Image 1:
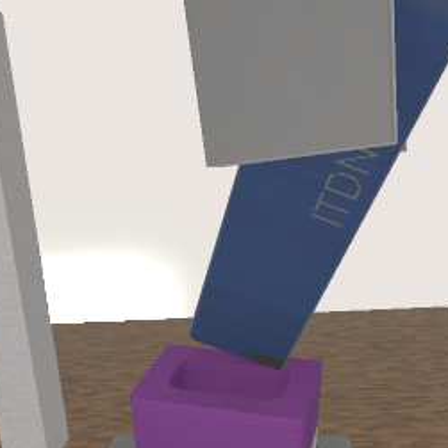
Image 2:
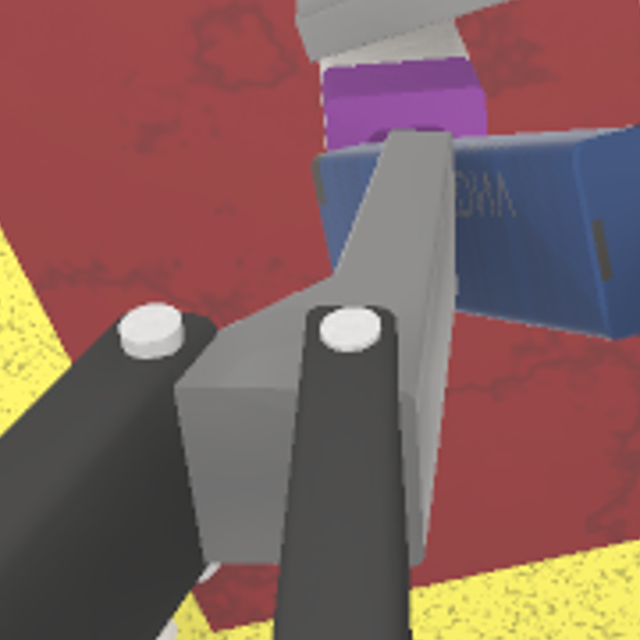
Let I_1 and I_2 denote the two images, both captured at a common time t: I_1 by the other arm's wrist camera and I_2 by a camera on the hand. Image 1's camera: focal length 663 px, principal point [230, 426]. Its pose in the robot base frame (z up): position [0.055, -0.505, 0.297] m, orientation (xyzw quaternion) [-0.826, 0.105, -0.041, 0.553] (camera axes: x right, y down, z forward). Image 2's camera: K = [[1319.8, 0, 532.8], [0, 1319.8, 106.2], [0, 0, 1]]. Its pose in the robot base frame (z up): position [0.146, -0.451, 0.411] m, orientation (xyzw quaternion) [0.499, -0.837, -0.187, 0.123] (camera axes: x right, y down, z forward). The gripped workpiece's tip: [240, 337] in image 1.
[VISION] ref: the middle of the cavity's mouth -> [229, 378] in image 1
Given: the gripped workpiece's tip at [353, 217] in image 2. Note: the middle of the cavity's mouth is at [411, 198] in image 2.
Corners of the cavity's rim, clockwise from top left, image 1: [184, 357], [293, 370], [281, 401], [163, 386]
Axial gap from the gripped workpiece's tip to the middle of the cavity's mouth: 4.2 mm
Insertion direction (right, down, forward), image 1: [0.01, 0.84, 0.54]
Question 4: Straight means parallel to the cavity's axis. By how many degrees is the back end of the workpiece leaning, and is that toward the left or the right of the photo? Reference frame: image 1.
14°, toward the right.
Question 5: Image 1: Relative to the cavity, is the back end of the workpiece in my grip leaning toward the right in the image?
Yes
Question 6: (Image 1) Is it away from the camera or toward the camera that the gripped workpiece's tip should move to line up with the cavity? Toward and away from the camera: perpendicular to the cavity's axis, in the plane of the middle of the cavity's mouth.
Toward
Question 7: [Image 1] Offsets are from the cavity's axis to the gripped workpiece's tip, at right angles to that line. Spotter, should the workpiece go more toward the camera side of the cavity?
Yes
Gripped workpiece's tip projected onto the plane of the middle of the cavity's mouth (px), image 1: [240, 358]
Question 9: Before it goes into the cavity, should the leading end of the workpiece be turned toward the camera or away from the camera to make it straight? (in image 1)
toward
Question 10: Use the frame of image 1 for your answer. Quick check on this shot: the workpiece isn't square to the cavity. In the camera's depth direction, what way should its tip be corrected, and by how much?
Toward the camera, 27°
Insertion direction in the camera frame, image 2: [-0.18, -0.35, 0.92]
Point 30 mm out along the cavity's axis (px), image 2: [437, 311]
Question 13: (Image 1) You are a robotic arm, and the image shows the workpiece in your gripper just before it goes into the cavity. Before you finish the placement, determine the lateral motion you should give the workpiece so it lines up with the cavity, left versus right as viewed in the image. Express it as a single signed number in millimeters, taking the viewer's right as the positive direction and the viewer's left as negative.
-1.9 mm
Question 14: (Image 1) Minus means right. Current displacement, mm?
-1.9 mm
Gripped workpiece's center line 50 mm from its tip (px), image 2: [564, 228]
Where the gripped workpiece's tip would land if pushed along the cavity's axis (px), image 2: [352, 203]
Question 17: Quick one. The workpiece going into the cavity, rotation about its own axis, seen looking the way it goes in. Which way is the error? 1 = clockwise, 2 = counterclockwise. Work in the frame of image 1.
2
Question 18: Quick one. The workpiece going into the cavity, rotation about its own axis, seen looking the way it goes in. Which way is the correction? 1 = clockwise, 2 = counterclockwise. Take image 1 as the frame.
1
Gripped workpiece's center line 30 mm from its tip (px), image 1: [293, 209]
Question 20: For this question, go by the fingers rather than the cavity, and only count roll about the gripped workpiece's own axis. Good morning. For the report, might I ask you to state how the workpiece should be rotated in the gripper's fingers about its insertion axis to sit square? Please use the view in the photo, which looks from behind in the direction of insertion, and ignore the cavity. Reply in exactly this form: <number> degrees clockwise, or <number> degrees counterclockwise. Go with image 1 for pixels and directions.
14 degrees clockwise
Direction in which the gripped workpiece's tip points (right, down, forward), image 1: [-0.23, 0.48, 0.85]
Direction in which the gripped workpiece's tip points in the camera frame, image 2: [-0.51, 0.05, 0.86]
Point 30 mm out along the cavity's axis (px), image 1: [228, 199]
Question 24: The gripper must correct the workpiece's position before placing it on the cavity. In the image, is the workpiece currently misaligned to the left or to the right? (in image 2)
To the left
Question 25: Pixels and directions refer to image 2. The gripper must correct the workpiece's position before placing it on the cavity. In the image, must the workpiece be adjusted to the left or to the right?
To the right
